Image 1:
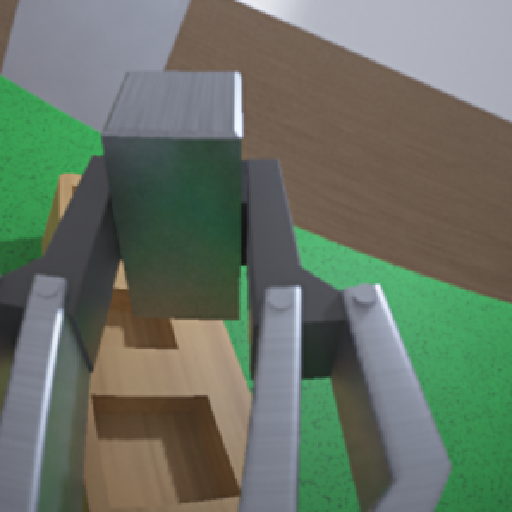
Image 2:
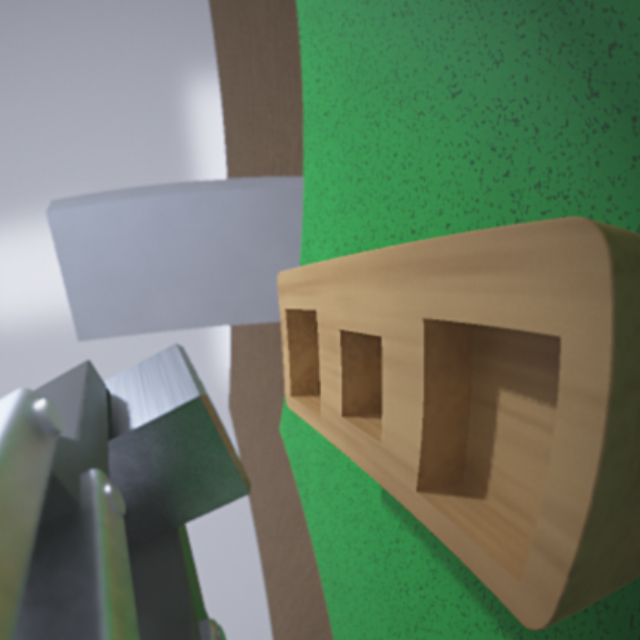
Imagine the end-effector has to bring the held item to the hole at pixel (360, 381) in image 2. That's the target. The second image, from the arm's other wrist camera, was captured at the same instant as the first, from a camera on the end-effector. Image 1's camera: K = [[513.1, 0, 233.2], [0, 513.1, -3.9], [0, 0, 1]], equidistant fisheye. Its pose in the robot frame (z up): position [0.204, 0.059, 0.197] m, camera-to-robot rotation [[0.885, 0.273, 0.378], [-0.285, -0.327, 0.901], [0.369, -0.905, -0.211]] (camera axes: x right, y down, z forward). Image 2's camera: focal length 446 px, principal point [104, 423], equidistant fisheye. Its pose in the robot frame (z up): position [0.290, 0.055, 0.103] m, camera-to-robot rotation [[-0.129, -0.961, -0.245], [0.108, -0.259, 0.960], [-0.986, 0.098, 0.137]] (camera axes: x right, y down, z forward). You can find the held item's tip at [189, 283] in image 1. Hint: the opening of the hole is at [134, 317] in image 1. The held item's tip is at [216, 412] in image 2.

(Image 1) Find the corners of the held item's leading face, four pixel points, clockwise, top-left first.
[150, 251], [234, 253], [234, 319], [139, 316]
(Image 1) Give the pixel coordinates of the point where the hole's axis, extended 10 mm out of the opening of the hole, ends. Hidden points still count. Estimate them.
[141, 302]
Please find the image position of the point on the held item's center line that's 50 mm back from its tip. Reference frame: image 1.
[179, 146]
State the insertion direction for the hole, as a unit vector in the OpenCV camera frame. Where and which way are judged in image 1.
[-0.37, 0.90, 0.21]
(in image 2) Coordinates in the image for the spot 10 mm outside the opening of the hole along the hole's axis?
[329, 384]
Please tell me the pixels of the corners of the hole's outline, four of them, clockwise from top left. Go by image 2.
[339, 329], [381, 336], [381, 443], [341, 417]
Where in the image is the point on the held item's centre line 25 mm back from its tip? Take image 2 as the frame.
[122, 459]
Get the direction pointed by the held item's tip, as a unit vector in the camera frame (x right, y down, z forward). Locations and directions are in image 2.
[0.86, -0.45, -0.25]
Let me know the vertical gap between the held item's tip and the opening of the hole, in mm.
46.5 mm
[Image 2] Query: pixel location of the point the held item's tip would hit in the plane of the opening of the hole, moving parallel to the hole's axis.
[395, 394]
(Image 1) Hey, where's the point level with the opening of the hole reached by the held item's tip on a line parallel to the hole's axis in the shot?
[145, 364]
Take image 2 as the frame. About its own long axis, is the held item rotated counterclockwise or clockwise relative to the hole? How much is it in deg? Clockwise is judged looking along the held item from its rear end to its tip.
Clockwise, 17 deg
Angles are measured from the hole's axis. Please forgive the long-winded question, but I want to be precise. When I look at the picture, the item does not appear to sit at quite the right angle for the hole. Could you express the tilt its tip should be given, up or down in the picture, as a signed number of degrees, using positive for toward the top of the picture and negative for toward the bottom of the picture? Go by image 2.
-21°
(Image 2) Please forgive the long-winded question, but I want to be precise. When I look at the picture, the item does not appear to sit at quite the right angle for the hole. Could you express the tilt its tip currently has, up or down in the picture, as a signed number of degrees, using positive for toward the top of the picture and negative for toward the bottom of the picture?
+21°
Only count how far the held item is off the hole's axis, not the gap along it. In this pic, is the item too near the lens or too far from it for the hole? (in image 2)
Too near
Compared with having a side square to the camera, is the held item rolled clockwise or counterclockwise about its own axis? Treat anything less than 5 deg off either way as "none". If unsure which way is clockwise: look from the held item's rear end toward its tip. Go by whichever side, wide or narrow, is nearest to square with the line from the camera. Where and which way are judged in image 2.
Clockwise
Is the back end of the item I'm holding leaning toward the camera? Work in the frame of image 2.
No.
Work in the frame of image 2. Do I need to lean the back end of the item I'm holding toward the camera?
Yes.
